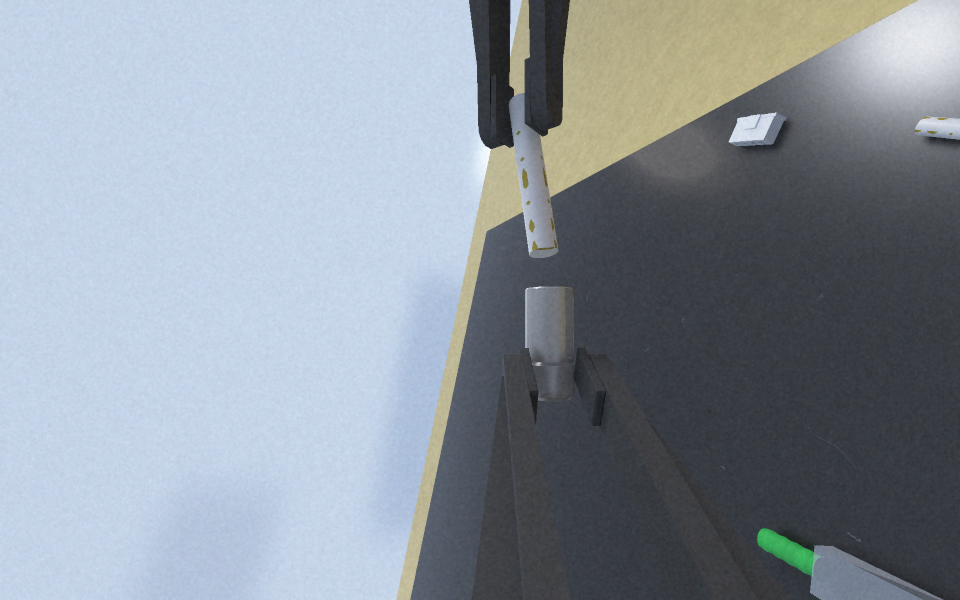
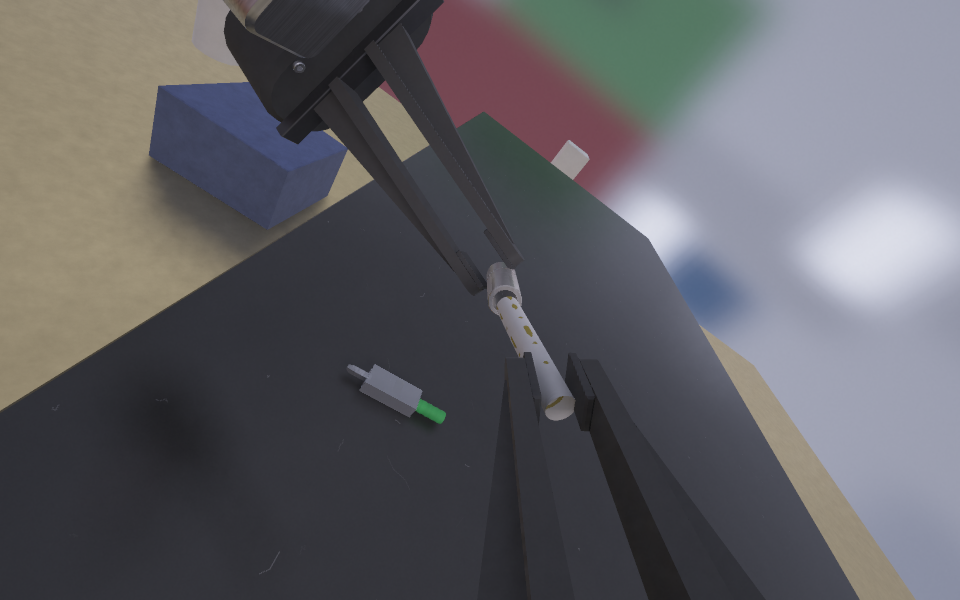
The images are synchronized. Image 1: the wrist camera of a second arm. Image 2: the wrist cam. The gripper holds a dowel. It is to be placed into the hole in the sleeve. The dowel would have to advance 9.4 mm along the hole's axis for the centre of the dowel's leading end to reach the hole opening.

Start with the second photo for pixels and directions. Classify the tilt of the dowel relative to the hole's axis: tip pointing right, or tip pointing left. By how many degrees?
Left, 11 degrees
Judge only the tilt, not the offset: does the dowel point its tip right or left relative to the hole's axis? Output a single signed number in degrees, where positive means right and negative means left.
-11
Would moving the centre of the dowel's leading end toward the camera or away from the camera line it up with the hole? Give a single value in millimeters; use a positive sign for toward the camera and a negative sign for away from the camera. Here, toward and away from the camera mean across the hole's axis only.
-2.2
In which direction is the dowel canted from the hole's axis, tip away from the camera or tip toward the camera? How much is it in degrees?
Toward, 8 degrees
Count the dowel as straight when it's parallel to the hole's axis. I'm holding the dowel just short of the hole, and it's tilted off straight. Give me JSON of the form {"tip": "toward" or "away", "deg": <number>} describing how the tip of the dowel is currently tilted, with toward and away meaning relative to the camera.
{"tip": "toward", "deg": 8}
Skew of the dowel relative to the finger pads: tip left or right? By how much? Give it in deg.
Left, 12 degrees
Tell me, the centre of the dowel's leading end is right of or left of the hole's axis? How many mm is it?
Right, 0.6 mm
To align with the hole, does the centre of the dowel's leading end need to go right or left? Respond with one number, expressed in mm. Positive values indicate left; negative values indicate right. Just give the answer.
0.6
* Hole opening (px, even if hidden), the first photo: [548, 288]
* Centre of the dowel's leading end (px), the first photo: [543, 252]
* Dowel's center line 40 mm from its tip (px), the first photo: [524, 125]
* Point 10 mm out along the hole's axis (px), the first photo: [548, 251]
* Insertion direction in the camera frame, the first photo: [0.00, 1.00, -0.05]
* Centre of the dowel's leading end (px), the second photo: [507, 306]
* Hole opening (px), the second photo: [504, 301]
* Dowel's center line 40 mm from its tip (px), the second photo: [548, 385]
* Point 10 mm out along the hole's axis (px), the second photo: [506, 313]
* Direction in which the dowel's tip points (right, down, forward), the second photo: [-0.20, -0.48, 0.85]
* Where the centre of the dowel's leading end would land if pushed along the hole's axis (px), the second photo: [505, 295]
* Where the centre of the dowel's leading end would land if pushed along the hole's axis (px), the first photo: [544, 287]
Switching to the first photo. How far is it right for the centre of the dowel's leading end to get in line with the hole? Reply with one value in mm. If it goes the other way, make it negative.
1.3
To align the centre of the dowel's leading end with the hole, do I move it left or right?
Right
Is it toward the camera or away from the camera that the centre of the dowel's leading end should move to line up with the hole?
Away
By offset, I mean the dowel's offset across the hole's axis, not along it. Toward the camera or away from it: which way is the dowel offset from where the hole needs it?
Toward
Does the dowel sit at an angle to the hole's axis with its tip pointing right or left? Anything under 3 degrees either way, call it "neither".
Right
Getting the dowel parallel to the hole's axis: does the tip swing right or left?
Left
